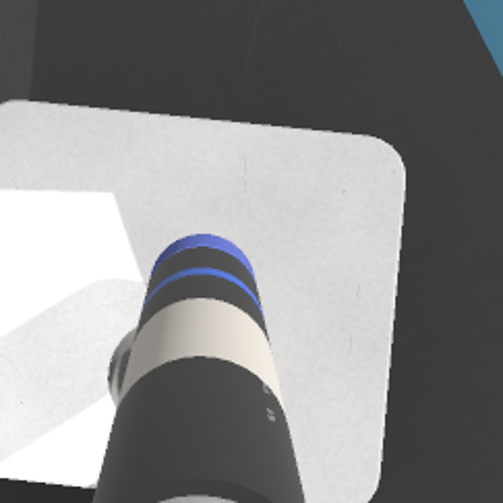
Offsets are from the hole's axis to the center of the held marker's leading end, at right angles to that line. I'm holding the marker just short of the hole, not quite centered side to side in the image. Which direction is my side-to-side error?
Rightward.
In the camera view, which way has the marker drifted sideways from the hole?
To the right
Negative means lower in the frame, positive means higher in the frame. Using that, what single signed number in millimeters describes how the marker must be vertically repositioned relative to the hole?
-13.6 mm
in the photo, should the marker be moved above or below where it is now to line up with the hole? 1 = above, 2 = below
2
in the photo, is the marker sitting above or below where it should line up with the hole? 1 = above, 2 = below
1
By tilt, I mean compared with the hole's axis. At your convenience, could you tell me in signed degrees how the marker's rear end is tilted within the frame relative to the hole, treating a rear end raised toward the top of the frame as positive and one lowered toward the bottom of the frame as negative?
-19°
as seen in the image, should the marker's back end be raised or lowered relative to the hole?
it should be raised.
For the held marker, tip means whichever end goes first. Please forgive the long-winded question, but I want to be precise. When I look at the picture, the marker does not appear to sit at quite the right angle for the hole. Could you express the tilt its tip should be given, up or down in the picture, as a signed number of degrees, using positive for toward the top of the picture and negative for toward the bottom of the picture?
-19°
